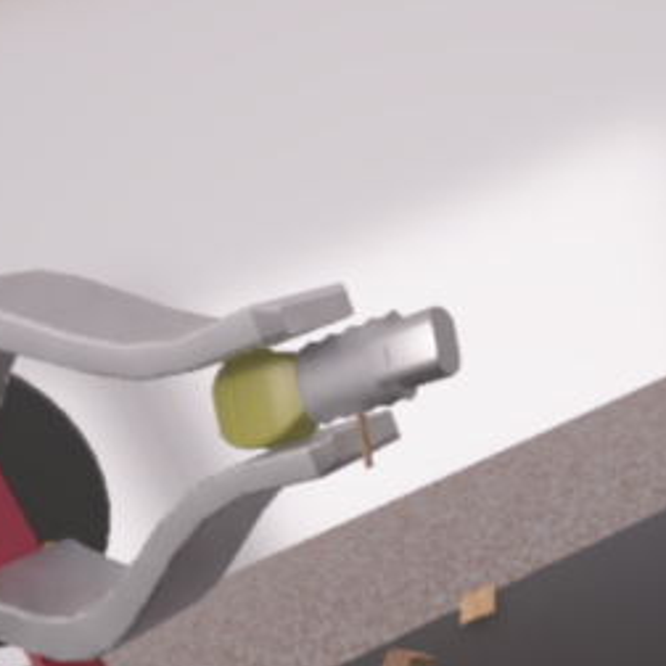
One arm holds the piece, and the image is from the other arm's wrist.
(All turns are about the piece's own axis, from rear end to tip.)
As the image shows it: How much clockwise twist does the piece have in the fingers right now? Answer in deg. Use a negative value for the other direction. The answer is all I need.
16
